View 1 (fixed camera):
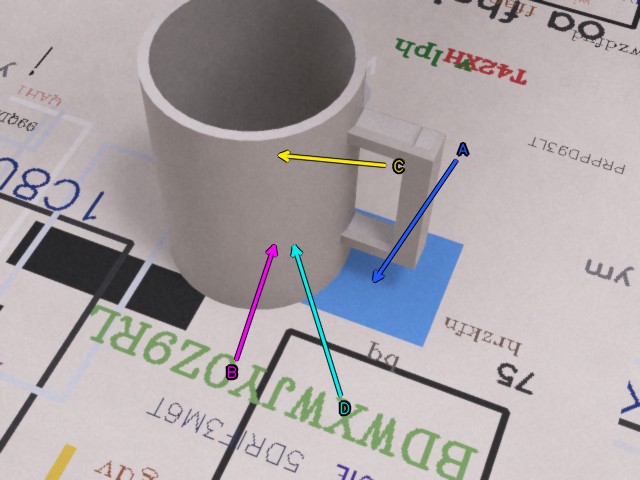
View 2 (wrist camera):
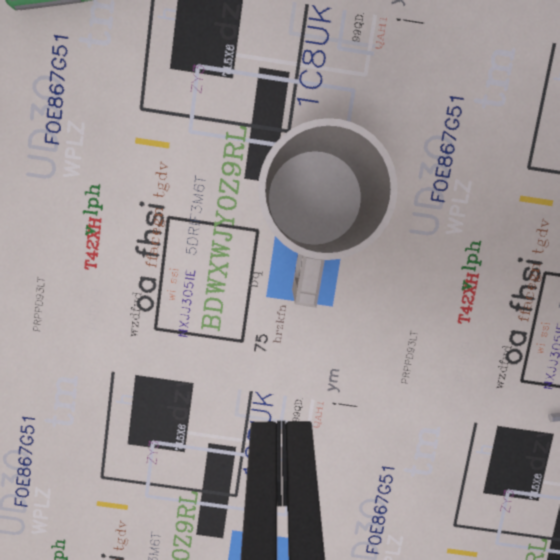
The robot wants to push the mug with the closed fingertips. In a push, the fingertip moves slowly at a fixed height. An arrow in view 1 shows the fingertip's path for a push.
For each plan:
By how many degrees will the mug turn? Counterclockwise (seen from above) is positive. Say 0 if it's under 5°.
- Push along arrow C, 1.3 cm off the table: 32
